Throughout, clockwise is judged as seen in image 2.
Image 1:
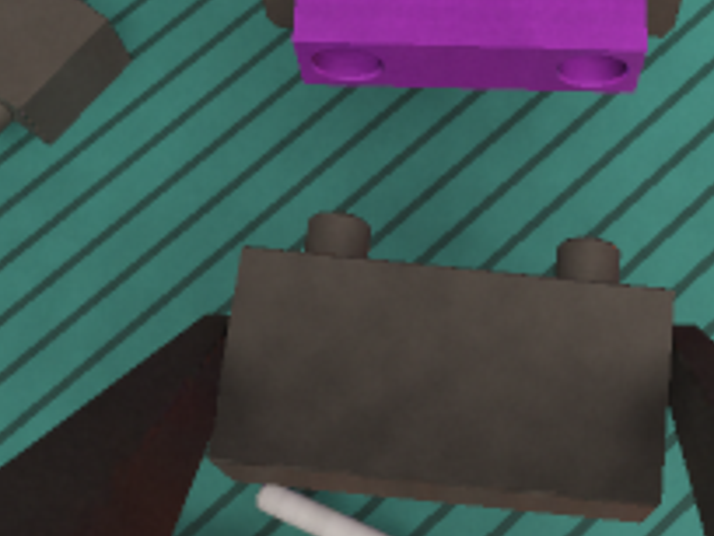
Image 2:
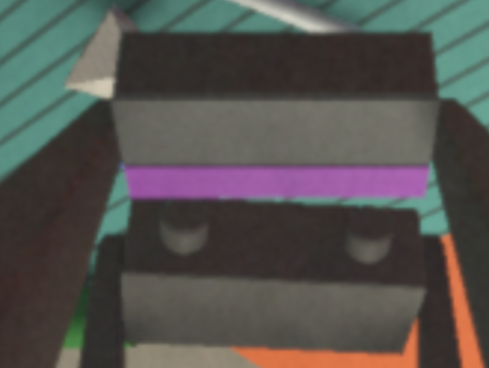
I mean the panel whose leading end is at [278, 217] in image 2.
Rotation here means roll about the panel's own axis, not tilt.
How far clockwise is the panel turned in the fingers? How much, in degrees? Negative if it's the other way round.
0.3
